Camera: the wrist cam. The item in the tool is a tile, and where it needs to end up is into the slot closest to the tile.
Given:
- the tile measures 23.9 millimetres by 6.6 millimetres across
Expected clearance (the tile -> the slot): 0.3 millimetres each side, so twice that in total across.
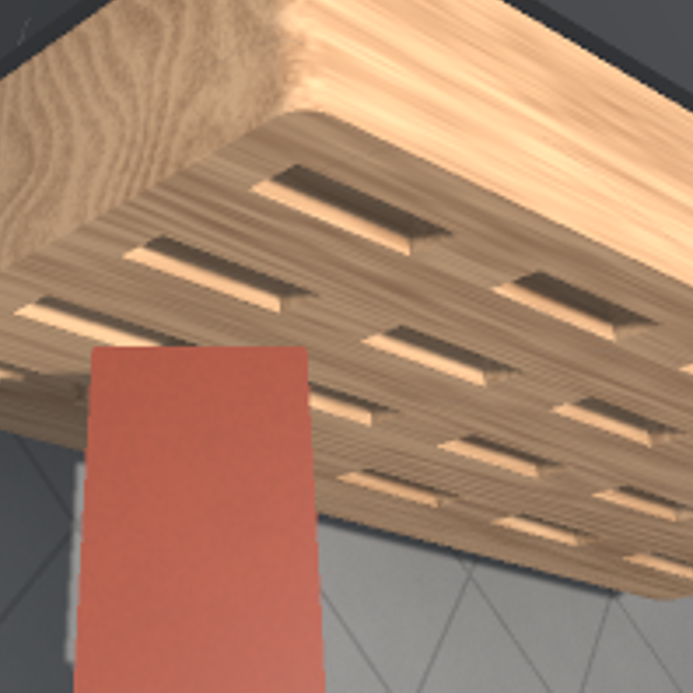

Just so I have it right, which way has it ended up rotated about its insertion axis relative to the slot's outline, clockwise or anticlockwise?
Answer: Anticlockwise
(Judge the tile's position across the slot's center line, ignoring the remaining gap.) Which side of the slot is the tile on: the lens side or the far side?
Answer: the far side
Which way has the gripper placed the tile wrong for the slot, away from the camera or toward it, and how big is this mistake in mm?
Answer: Away from the camera, 3.5 mm.
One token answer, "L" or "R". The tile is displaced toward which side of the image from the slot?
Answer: L
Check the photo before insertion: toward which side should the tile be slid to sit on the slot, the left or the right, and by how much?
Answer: The right, 2.9 mm
